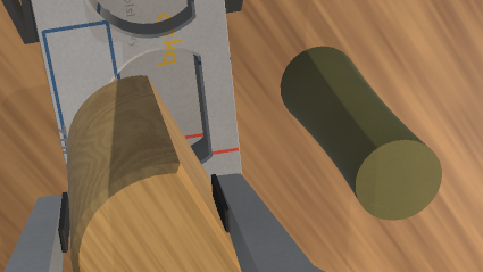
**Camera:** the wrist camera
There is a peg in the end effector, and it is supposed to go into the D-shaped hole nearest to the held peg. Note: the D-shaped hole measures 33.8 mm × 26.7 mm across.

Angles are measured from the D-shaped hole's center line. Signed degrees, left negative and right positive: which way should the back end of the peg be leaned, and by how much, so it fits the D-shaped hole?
-4°
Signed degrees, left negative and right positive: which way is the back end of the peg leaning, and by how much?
+4°
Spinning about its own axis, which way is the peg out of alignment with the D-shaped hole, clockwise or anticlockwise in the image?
It's out anticlockwise.
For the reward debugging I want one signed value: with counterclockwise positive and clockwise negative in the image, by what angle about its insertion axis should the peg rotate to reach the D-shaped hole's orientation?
-22°
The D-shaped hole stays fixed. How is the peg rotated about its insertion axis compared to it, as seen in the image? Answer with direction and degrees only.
counterclockwise 22 degrees
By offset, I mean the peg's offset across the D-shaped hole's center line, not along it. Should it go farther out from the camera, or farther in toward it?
Farther out from the camera, 4.1 mm.
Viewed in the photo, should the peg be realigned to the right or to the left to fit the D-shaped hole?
Right
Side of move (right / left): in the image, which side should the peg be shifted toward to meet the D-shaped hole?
Right
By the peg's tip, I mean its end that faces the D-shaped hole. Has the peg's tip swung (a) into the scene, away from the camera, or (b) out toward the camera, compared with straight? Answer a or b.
b
